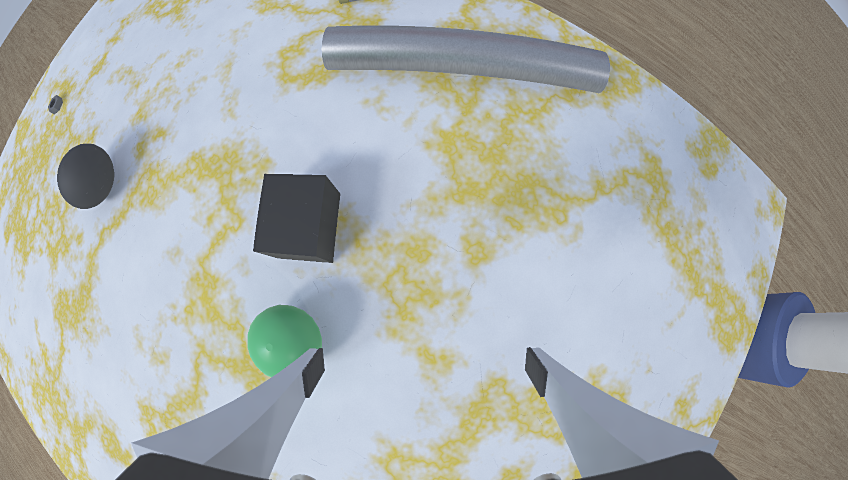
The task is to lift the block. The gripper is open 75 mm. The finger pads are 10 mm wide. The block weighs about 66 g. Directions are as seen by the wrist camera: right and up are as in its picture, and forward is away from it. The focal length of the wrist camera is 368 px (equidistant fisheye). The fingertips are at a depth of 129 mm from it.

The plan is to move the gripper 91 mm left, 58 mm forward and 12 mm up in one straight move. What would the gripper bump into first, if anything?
Nothing
